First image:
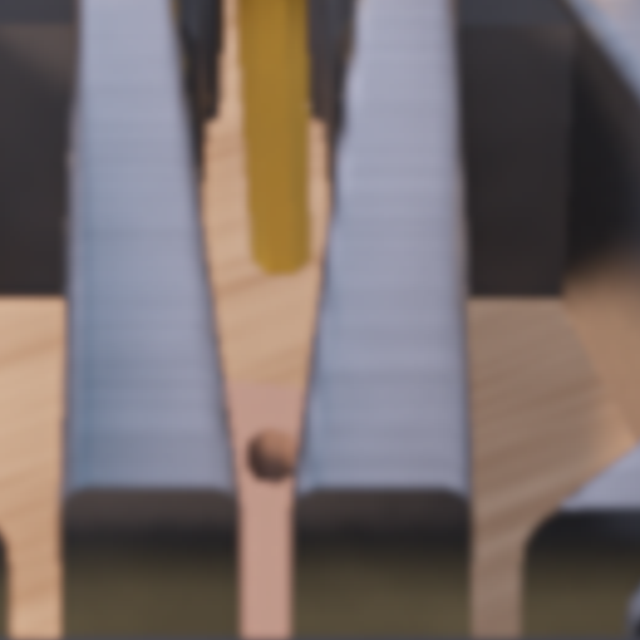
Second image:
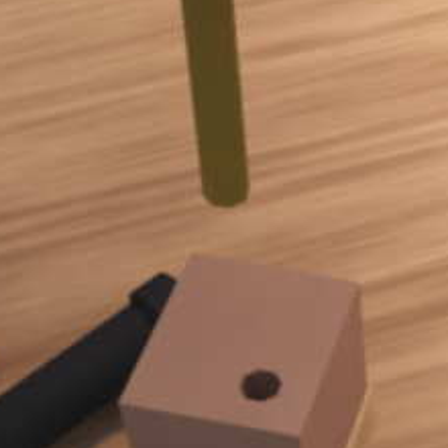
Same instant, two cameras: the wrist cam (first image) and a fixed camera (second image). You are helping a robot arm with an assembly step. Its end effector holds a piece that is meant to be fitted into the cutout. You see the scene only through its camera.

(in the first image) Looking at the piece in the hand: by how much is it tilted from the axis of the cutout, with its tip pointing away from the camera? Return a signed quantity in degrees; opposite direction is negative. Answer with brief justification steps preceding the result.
Tip at [281, 249]
30 mm back along its center line: [275, 106]
If it were straight, that would be at [282, 96]
The difference has a component of 9.8 px towards the camera
At about 7.56 px/mm, that's 9.8 / 7.56 = 1.3 mm
Its tail end leans asin(1.3 / 30) = 2° that way, so its tip points away from the camera
Final answer: 2
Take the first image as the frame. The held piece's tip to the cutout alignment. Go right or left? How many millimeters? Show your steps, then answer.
Tip at [281, 249], cutout at [272, 456]
Gap along the axis ≈ 51.2 mm
Pushed straight in, it lands at [279, 457]
Its miss has a component of 7.2 px right
Scale that way ≈ 7.31 px/mm
Offset = 7.2 / 7.31 = 1.0 mm
Final answer: 1.0 mm left
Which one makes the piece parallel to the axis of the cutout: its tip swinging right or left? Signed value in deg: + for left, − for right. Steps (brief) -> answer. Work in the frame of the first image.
Tip at [281, 249]
30 mm back along its center line: [275, 106]
If it were straight, that would be at [282, 96]
The difference has a component of 7.7 px left
At about 9.14 px/mm, that's 7.7 / 9.14 = 0.8 mm
Its tail end leans asin(0.8 / 30) = 2° that way, so its tip points right
Final answer: 2
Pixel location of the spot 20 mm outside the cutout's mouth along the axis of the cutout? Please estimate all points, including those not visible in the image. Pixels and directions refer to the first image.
[272, 381]
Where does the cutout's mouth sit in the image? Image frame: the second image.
[260, 385]
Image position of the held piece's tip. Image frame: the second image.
[226, 193]
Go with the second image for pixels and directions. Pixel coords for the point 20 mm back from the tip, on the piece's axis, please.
[217, 101]
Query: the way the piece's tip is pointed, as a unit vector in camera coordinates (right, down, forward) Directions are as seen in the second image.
[-0.10, 0.67, 0.73]
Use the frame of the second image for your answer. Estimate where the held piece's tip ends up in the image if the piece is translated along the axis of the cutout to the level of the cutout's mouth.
[255, 384]
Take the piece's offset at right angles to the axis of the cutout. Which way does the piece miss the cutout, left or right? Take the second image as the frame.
left
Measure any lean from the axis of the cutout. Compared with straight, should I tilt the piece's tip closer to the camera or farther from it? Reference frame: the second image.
Farther from the camera.
